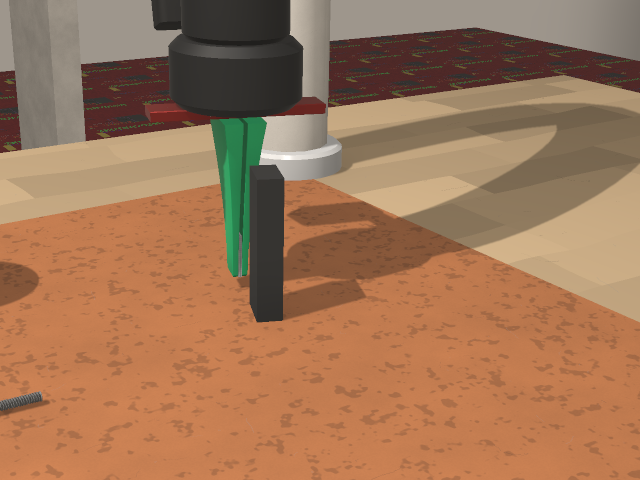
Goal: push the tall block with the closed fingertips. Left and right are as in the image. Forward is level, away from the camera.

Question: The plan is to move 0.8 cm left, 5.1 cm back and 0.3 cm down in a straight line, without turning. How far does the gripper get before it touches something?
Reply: About 1.2 cm
